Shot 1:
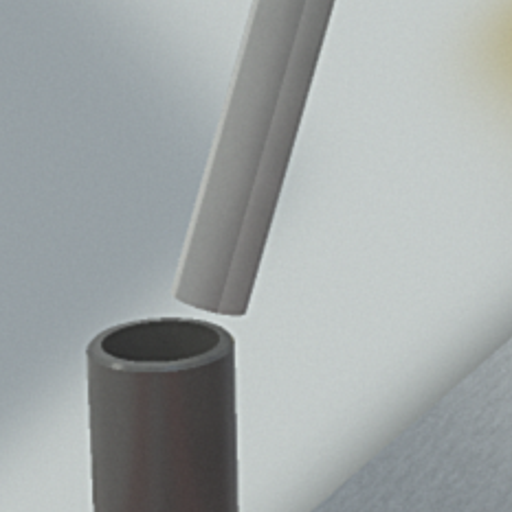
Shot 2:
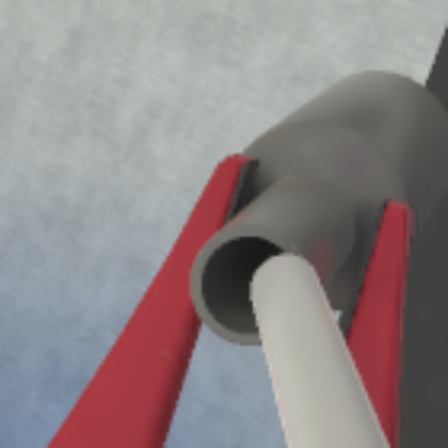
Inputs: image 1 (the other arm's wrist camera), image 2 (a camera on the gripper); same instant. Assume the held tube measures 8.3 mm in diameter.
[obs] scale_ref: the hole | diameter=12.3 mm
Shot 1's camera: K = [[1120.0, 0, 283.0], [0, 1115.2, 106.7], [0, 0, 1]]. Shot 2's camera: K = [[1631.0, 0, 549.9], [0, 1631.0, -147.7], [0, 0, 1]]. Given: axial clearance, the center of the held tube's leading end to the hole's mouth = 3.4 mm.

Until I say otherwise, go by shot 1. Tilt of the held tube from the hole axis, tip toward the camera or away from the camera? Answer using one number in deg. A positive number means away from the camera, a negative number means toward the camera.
-4
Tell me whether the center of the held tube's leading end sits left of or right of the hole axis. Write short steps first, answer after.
Tip at (208, 301), hole at (160, 340)
Gap along the axis ≈ 3.4 mm
Pushed straight in, it lands at (209, 333)
Its miss has a component of 48.7 px right
Scale that way ≈ 9.64 px/mm
Offset = 48.7 / 9.64 = 5.1 mm
Final answer: right
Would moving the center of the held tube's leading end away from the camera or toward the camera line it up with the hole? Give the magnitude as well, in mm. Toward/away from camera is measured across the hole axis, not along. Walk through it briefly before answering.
Shot 1: tip at (208, 301), hole at (160, 340)
Shot 2: tip at (284, 288), hole at (249, 285)
Let g be the gap along the axis, d the offset away from shot 1's camera, and s the offset to the right in shot 1
s ≈ 5.1 mm
In shot 1 it looks 3.7 mm out along the axis: 0.94 g + 0.34 d - 0.01 s = 3.7
In shot 2 it looks -2.6 mm out along the axis: 0.35 g - 0.79 d - 0.51 s = -2.6
Solving: g = 3.4 mm, d = 1.5 mm
Final answer: 1.5 mm toward
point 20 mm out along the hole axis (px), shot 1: (154, 151)
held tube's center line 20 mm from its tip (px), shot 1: (260, 119)
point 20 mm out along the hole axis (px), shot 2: (205, 332)
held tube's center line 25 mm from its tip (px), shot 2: (304, 346)
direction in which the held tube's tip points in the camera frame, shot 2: [-0.24, 0.01, 0.97]
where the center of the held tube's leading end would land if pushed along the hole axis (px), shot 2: (291, 281)
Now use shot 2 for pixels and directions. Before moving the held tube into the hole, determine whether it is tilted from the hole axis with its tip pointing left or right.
left
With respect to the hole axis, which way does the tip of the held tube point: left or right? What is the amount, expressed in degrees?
18 degrees left
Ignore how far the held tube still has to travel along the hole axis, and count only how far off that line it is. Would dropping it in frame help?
Yes
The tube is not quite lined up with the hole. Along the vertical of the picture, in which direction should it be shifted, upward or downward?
Downward
